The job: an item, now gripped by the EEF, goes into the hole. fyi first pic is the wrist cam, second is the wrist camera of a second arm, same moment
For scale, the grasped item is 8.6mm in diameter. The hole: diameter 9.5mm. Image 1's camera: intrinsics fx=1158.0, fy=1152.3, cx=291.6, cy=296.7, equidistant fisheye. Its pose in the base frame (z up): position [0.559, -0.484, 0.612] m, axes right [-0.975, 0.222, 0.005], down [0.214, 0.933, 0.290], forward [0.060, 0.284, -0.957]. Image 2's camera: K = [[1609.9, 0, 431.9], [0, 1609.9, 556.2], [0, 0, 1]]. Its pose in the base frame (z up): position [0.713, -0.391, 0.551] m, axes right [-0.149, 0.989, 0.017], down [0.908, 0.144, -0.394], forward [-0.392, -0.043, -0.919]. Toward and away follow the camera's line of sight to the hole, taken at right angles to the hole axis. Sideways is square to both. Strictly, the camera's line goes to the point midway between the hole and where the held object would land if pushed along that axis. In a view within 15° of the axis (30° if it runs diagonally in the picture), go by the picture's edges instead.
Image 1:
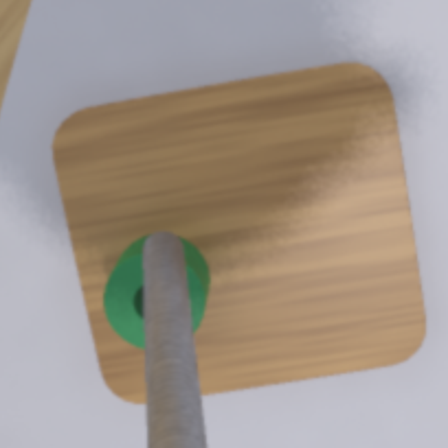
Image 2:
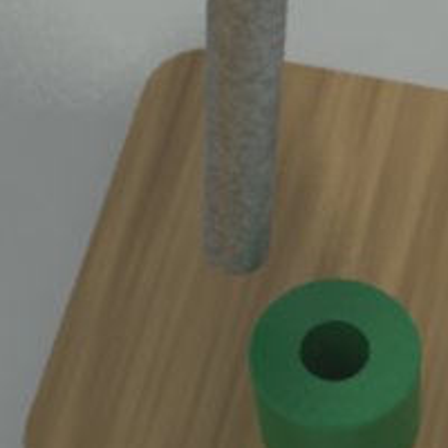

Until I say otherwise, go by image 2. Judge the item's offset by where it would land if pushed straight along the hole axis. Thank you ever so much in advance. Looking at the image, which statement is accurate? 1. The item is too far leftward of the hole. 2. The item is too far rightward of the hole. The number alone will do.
1
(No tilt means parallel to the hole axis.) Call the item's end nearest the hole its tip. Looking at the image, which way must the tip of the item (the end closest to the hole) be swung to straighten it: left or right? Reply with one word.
right
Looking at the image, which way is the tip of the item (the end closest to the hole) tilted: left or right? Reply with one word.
left
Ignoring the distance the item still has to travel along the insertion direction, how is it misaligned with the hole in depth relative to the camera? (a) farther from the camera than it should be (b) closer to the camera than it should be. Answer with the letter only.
a
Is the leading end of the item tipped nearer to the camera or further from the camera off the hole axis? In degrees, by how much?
nearer, 4 degrees
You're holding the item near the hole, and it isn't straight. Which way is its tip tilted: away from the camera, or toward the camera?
toward
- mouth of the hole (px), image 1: [153, 302]
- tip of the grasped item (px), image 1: [163, 250]
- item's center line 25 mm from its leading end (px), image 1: [166, 292]
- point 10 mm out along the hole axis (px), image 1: [148, 316]
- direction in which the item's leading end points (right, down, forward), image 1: [-0.13, -0.36, 0.92]
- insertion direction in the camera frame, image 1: [-0.01, -0.29, 0.96]
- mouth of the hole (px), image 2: [334, 350]
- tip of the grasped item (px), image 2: [236, 248]
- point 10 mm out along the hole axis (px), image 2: [331, 310]
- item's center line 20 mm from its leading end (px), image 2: [240, 141]
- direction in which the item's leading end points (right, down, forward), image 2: [-0.14, 0.46, 0.87]
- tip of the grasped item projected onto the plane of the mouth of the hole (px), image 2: [243, 292]
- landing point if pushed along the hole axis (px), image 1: [168, 238]
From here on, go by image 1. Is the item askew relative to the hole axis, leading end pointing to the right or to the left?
left
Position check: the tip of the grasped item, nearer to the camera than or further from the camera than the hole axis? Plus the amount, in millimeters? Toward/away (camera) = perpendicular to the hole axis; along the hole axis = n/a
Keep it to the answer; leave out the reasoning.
nearer, 15.2 mm
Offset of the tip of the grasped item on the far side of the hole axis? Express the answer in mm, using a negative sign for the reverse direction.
-15.2
